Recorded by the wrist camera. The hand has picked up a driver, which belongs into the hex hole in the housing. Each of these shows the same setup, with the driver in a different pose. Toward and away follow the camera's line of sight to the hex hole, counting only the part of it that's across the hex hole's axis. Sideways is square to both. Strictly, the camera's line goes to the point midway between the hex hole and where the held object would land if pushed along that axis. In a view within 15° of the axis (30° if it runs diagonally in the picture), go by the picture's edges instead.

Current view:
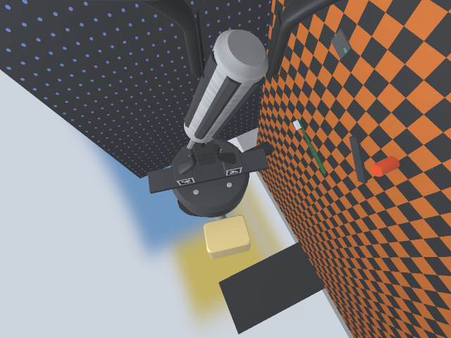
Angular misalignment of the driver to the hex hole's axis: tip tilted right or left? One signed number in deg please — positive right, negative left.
-18
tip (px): (189, 147)
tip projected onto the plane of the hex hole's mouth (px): (189, 147)

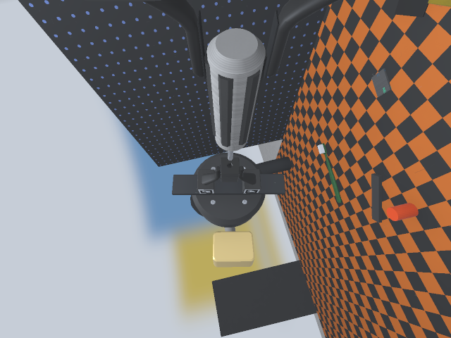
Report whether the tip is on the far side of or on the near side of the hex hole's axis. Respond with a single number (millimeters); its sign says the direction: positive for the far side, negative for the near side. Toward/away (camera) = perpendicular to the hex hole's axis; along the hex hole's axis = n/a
0.1
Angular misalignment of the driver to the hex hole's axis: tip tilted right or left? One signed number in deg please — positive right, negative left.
0
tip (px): (230, 158)
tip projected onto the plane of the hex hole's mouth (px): (229, 165)

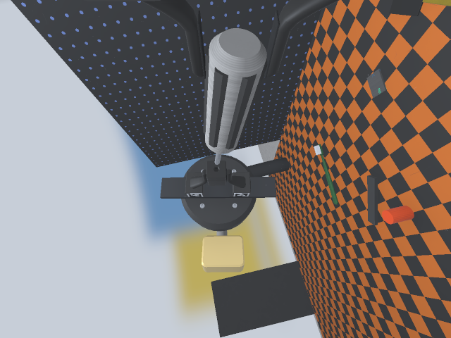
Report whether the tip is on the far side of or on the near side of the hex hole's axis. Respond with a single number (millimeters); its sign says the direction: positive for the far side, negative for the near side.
1.0
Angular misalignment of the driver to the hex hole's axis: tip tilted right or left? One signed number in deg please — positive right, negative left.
-7
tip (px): (217, 162)
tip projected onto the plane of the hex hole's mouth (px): (217, 167)

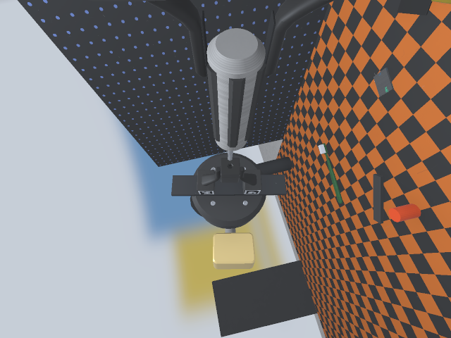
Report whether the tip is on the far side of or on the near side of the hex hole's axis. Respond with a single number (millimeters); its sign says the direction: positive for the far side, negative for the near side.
1.9
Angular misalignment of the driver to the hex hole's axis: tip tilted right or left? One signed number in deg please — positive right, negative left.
0
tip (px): (230, 158)
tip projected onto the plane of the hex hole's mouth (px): (229, 163)

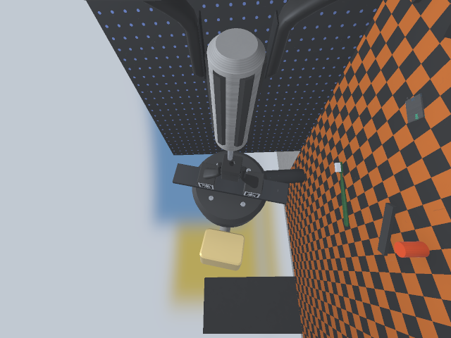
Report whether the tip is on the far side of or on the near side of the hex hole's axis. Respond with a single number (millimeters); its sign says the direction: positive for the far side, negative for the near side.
0.5
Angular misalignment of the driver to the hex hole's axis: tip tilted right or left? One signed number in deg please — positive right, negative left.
0
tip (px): (230, 158)
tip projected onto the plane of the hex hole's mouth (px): (229, 162)

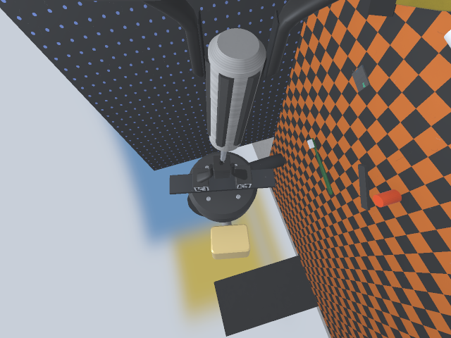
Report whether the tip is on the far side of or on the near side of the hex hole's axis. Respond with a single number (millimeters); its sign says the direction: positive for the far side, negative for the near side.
-8.1
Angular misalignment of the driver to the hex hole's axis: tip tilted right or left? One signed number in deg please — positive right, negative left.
-4
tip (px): (222, 159)
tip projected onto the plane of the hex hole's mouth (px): (223, 171)

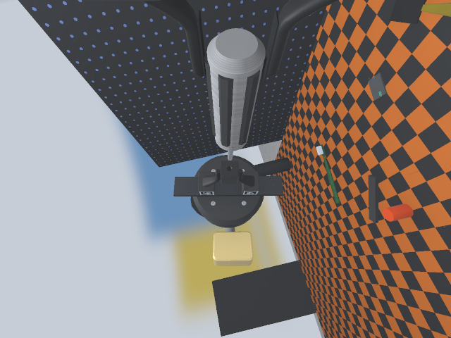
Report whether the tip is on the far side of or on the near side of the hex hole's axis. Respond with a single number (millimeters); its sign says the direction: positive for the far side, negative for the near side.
0.0
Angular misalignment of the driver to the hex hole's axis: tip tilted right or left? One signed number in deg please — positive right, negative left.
0
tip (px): (230, 158)
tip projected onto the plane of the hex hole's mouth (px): (229, 168)

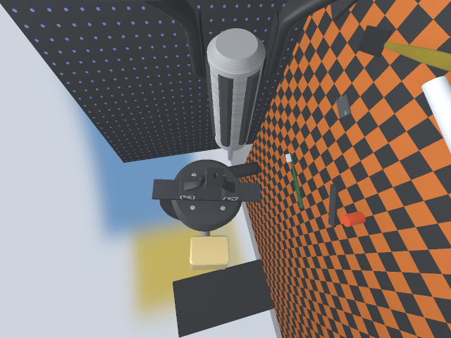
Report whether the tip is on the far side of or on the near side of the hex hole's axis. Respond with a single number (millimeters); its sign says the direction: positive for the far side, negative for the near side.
7.2
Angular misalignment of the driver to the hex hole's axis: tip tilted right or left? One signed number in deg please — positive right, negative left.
9
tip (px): (230, 158)
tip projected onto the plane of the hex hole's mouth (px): (223, 171)
